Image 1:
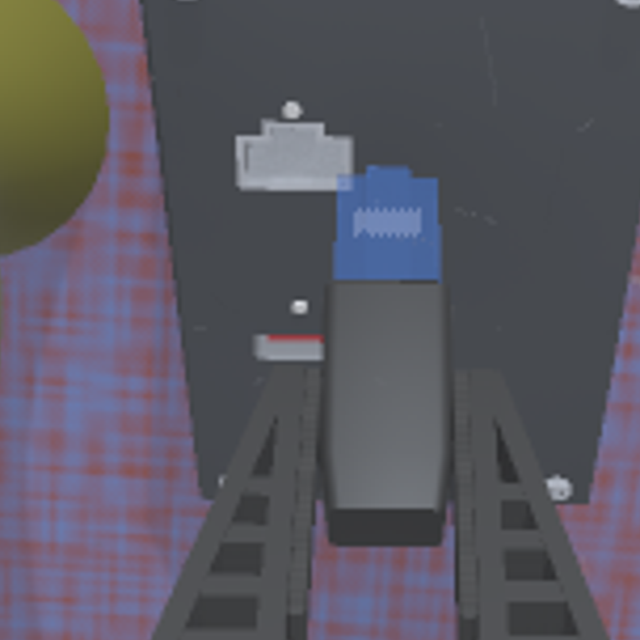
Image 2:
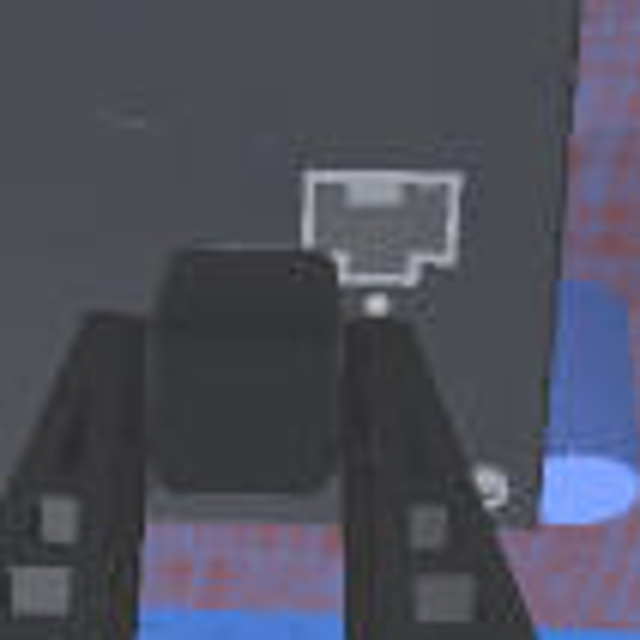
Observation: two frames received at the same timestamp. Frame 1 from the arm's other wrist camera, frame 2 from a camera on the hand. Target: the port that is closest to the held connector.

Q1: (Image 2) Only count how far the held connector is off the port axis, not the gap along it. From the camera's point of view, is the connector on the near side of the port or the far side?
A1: The far side.
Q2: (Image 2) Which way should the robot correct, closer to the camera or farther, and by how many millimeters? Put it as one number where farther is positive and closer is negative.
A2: -2.3 mm
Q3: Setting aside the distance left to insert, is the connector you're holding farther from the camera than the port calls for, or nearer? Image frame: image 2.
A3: Farther
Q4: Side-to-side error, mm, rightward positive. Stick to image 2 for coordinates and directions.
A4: -11.4 mm
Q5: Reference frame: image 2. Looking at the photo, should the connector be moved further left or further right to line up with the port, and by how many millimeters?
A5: Further right, 11.4 mm
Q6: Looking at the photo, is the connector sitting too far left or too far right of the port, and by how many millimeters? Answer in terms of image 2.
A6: Too far left, 11.4 mm
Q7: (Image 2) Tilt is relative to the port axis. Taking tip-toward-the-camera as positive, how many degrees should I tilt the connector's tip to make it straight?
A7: 14 degrees
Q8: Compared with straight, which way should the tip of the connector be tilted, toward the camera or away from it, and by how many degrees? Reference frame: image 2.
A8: Toward the camera, 14°
